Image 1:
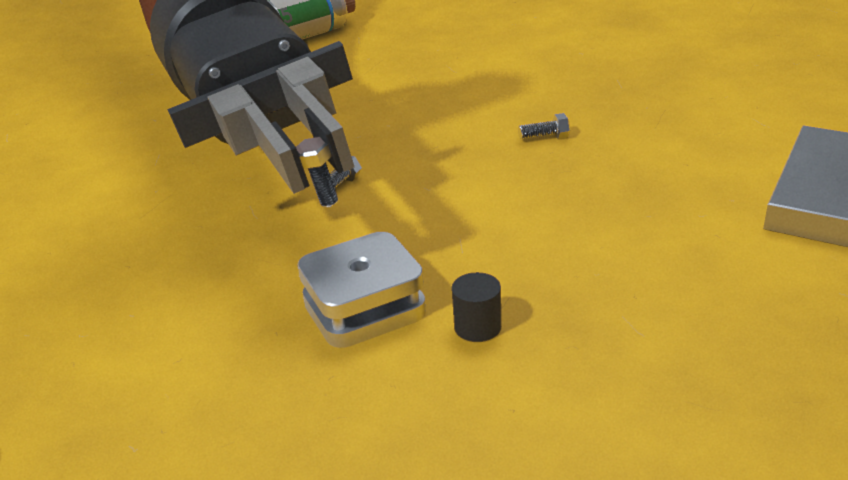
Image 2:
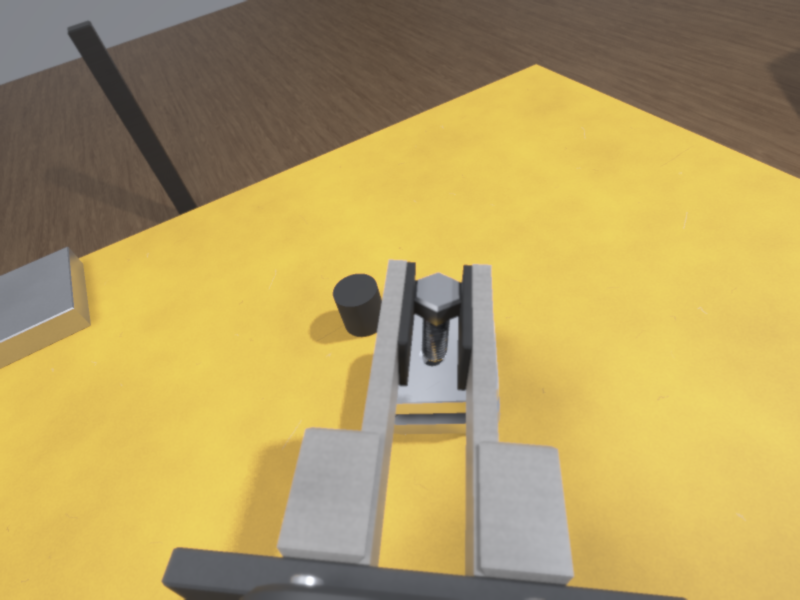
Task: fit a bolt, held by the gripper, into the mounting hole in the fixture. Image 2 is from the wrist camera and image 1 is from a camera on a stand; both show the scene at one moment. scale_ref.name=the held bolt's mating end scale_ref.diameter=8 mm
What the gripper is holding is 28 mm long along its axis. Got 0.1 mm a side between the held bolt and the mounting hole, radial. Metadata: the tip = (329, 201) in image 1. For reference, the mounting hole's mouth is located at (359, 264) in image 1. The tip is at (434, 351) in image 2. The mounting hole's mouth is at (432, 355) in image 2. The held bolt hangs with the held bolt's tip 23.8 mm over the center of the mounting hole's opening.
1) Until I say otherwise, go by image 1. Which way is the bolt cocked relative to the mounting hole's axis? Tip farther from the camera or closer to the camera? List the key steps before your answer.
Tip at (329, 201)
20 mm back along its center line: (315, 161)
If it were straight, that would be at (322, 159)
The difference has a component of 1.0 px closer to the camera
At about 1.16 px/mm, that's 1.0 / 1.16 = 0.9 mm
Its top leans asin(0.9 / 20) = 3° that way, so its tip points farther from the camera
Answer: farther
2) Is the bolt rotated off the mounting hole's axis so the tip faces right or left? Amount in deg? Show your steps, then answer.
Tip at (329, 201)
20 mm back along its center line: (315, 161)
If it were straight, that would be at (322, 159)
The difference has a component of 7.6 px left
At about 2.5 px/mm, that's 7.6 / 2.5 = 3.0 mm
Its top leans asin(3.0 / 20) = 9° that way, so its tip points right
Answer: 9 degrees right
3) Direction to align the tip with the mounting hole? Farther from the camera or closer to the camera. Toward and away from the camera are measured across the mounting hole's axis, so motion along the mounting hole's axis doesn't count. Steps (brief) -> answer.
Image 1: tip at (329, 201), mounting hole at (359, 264)
Image 2: tip at (434, 351), mounting hole at (432, 355)
Let g be the gap along the axis, d the offset away from image 1's camera, and s the offset to the right in image 1
s ≈ -8.6 mm
In image 1 it looks 27.4 mm out along the axis: 0.82 g + 0.57 d + 0.01 s = 27.4
In image 2 it looks 1.1 mm out along the axis: 0.6 g - 0.7 d + 0.39 s = 1.1
Solving: g = 23.8 mm, d = 14.0 mm
Answer: closer
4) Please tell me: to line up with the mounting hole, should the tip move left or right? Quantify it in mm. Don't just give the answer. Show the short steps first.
Tip at (329, 201), mounting hole at (359, 264)
Gap along the axis ≈ 23.8 mm
Pushed straight in, it lands at (336, 249)
Its miss has a component of 20.3 px left
Scale that way ≈ 2.36 px/mm
Offset = 20.3 / 2.36 = 8.6 mm
Answer: 8.6 mm right
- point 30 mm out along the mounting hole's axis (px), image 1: (351, 203)
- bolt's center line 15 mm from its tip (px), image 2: (436, 320)
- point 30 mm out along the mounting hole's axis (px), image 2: (420, 300)
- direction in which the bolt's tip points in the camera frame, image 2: [0.02, 0.67, 0.74]
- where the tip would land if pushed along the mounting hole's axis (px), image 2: (442, 392)
